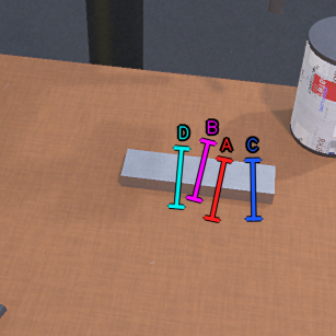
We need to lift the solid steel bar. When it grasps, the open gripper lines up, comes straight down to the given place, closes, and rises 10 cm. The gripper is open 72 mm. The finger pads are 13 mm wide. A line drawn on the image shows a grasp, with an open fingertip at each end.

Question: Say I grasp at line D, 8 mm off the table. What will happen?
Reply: It's held firmly, and lifts cleanly.
